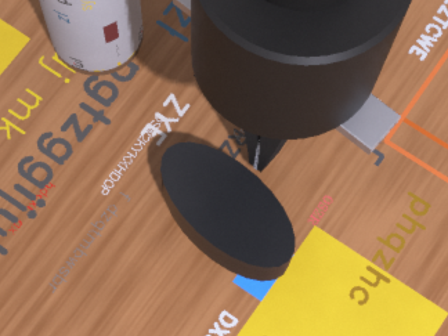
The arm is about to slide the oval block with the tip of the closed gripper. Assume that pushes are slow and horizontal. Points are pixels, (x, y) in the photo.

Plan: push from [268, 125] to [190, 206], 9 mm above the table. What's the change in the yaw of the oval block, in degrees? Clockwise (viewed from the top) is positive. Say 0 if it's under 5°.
-40
